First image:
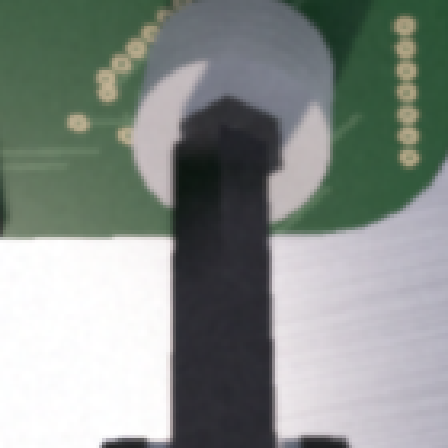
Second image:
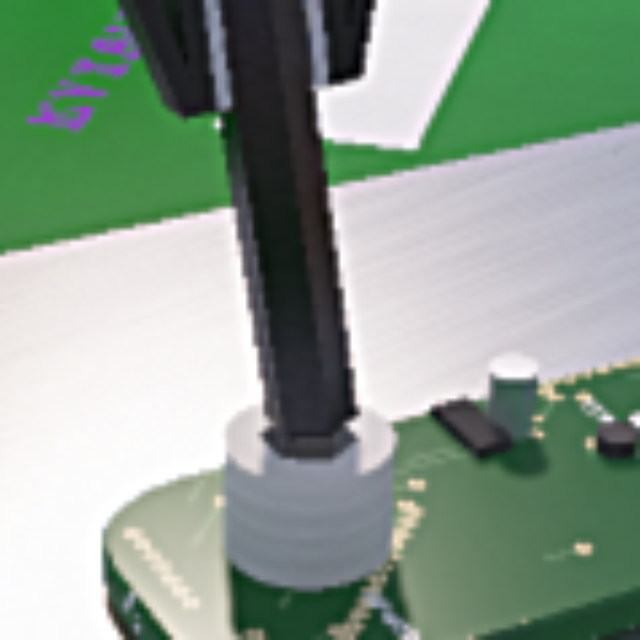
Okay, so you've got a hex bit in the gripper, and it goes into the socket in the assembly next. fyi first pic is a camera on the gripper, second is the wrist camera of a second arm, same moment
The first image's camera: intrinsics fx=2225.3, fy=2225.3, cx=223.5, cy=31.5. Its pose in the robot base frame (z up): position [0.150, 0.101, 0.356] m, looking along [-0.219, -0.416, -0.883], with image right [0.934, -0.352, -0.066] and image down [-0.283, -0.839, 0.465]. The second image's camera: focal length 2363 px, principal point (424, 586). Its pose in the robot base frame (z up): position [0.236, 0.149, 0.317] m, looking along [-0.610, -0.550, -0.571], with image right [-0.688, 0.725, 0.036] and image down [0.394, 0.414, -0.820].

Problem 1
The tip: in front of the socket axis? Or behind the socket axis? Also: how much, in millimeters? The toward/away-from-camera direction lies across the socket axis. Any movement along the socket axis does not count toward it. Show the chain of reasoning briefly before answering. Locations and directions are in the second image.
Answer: The second image: tip at (313, 423), socket at (308, 437)
The first image: tip at (219, 158), socket at (231, 145)
Let g be the gap along the axis, d the offset away from the second image's camera, and s the offset to the right in the second image
s ≈ 0.4 mm
In the second image it looks 1.2 mm out along the axis: 0.85 g + 0.52 d = 1.2
In the first image it looks 1.2 mm out along the axis: 0.51 g + 0.82 d - 0.26 s = 1.2
Solving: g = 0.7 mm, d = 1.1 mm
Answer: 1.1 mm behind

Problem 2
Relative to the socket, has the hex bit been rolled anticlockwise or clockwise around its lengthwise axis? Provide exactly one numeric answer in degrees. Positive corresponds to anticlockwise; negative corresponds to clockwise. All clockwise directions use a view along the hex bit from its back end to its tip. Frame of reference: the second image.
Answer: -4

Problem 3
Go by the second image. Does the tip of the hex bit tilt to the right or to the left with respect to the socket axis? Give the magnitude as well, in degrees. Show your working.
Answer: Tip at (313, 423)
30 mm back along its center line: (265, 93)
If it were straight, that would be at (316, 107)
The difference has a component of 51.8 px to the left
At about 12.25 px/mm, that's 51.8 / 12.25 = 4.2 mm
Its back end leans asin(4.2 / 30) = 8° that way, so its tip points to the right
Answer: 8 degrees right

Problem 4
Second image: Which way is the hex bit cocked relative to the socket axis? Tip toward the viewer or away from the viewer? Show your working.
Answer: If it were straight, the hex bit would be seen about 59° from end-on
It's seen about 67° from end-on
Its back end leans 67 - 59 = 8° away from the viewer, so its tip points toward the viewer
Answer: toward
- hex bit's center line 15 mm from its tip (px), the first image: (221, 298)
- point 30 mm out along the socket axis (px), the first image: (202, 379)
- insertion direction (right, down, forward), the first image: [0.07, -0.47, 0.88]
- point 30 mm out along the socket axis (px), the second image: (311, 122)
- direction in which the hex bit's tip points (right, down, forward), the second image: [0.11, 0.89, 0.45]
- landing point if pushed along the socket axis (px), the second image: (313, 431)
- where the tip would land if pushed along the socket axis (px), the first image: (220, 153)

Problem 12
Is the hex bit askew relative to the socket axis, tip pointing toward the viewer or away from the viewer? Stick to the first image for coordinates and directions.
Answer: toward

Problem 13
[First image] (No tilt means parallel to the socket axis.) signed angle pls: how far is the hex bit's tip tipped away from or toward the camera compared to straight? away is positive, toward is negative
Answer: -10°
